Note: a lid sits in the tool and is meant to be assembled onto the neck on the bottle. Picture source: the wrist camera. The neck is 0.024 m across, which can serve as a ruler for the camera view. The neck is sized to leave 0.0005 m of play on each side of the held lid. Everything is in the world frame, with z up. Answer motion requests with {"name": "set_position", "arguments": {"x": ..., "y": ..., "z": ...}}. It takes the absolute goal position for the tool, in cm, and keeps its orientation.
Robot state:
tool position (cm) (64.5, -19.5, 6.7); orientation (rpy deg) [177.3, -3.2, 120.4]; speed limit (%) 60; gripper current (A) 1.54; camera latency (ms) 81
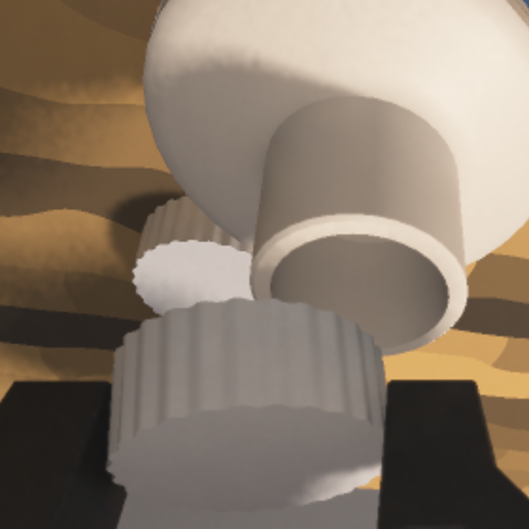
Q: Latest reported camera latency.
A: 81 ms

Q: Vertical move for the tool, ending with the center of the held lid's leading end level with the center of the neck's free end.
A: {"name": "set_position", "arguments": {"x": 64.5, "y": -19.5, "z": 6.3}}
